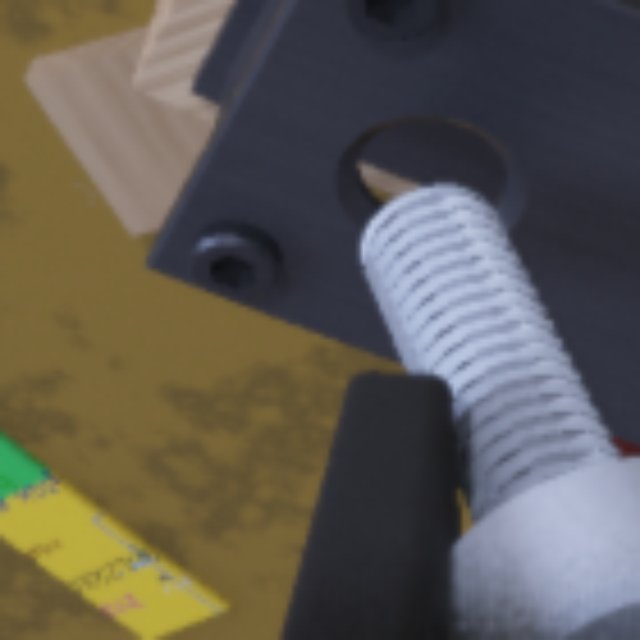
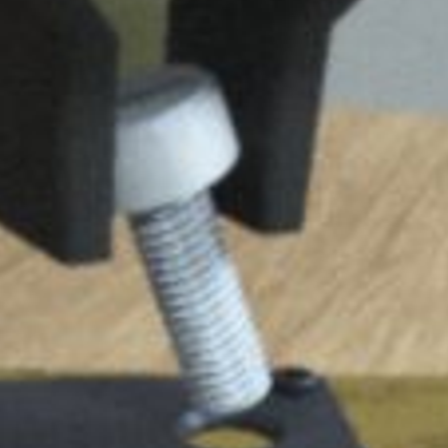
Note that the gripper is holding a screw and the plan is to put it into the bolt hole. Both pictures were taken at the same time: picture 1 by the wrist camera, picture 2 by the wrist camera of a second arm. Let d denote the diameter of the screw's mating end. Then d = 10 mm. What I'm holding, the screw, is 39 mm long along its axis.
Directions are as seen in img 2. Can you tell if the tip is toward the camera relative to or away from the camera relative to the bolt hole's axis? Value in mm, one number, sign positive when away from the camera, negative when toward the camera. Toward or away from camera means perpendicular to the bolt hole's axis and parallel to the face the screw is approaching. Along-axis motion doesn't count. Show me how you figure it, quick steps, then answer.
Img 2: tip at (231, 391), bolt hole at (230, 428)
Img 1: tip at (427, 235), bolt hole at (430, 188)
Let g be the gap along the axis, d the offset away from img 2's camera, and s the offset to the right in img 2
s ≈ 0.0 mm
In img 2 it looks 4.5 mm out along the axis: 0.92 g + 0.39 d = 4.5
In img 1 it looks 0.1 mm across the axis (right is positive): -0.47 d - 0.88 s = 0.1
Solving: g = 5.0 mm, d = -0.2 mm
=> -0.2
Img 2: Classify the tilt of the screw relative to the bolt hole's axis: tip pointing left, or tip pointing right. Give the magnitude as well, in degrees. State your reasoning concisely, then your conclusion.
Tip at (231, 391)
30 mm back along its center line: (155, 172)
If it were straight, that would be at (240, 146)
The difference has a component of 82.0 px left
At about 8.89 px/mm, that's 82.0 / 8.89 = 9.2 mm
Its rear end leans asin(9.2 / 30) = 18° that way, so its tip points right
=> right, 18 degrees
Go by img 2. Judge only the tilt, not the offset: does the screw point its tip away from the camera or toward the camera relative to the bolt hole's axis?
away
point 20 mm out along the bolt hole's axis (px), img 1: (408, 397)
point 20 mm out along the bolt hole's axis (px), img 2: (235, 271)
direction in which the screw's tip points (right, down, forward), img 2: [0.26, 0.84, 0.48]
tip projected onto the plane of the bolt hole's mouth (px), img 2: (230, 429)
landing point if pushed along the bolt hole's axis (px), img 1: (432, 187)
